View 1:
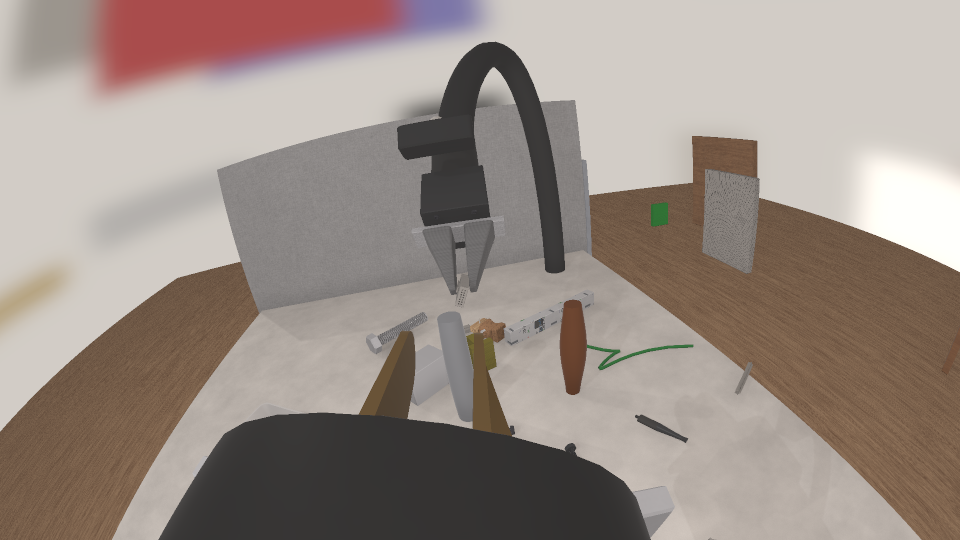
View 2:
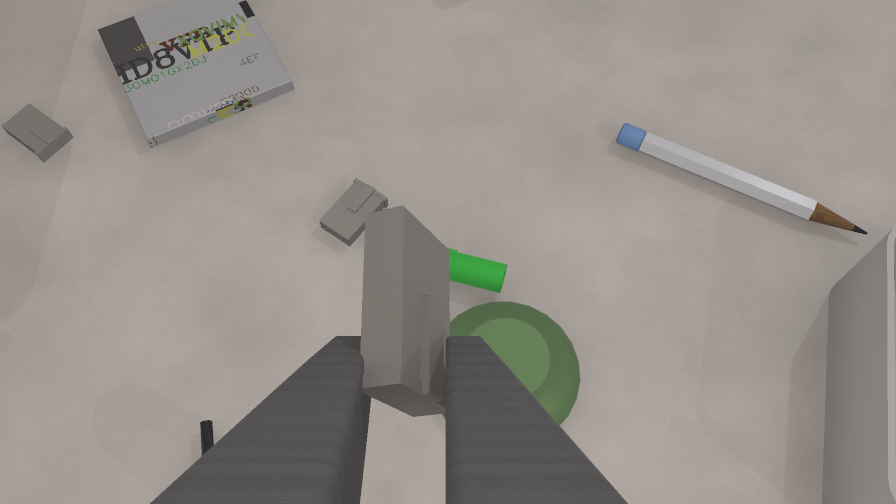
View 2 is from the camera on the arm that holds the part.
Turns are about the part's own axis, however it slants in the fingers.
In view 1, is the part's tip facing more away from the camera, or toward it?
Toward

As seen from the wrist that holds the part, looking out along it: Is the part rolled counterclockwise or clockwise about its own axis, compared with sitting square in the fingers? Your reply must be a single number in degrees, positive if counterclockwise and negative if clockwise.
23

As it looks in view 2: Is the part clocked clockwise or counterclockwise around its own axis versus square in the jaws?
Counterclockwise
